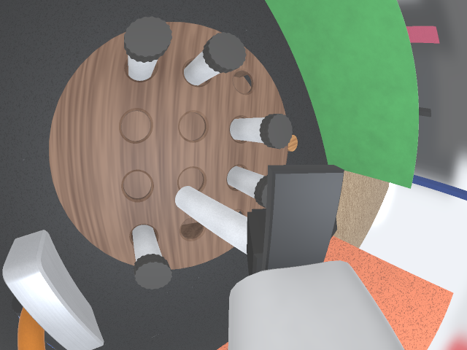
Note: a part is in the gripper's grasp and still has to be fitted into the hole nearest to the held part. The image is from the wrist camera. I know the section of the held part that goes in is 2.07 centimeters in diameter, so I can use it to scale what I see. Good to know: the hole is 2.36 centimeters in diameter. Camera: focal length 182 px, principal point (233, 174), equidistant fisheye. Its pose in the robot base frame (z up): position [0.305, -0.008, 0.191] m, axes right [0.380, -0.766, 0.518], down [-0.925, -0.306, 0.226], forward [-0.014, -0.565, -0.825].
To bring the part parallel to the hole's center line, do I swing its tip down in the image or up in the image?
Down
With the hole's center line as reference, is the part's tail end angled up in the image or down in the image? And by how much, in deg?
Down, 7 deg
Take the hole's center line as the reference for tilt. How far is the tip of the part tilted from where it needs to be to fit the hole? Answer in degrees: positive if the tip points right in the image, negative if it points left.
-17°
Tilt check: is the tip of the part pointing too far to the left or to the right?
left
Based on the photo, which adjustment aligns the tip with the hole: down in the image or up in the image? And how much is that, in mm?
Up, 11 mm
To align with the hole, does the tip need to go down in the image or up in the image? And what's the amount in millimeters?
Up, 11 mm
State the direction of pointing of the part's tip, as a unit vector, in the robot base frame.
[-0.03, 0.32, -0.95]
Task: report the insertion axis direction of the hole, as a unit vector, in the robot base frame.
[0.00, 0.00, -1.00]
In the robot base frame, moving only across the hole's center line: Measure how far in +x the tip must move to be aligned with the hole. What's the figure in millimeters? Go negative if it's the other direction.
14
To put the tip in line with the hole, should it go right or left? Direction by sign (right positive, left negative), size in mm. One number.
9
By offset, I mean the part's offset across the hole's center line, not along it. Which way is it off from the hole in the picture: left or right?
Left
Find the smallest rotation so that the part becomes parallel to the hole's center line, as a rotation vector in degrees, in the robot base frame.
[-19, -1, 0]
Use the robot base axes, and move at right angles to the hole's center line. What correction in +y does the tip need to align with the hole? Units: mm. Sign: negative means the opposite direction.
-3
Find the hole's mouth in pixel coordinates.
(192, 181)
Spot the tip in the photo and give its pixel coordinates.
(184, 197)
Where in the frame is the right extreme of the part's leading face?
(193, 193)
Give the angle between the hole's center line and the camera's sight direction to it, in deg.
24 deg
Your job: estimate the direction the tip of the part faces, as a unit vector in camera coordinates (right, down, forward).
[-0.75, -0.29, 0.60]
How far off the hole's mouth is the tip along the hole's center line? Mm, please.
3 mm
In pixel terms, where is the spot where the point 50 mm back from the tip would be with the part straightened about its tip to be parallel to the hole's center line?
(208, 223)
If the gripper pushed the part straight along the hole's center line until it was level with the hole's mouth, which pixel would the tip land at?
(183, 195)
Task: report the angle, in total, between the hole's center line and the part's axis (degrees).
19 deg
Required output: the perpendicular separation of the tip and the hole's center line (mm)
14 mm
